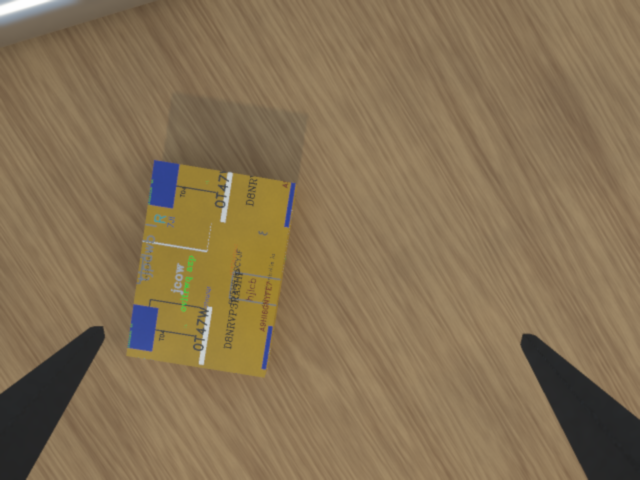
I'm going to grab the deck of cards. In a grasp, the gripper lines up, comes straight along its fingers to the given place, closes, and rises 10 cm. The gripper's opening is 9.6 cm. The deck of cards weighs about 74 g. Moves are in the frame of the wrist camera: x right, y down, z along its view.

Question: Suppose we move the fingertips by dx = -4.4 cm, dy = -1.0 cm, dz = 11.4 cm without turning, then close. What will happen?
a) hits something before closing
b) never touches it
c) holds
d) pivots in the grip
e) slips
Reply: c

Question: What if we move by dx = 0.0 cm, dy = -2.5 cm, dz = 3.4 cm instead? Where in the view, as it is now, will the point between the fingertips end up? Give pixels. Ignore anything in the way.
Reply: [315, 228]
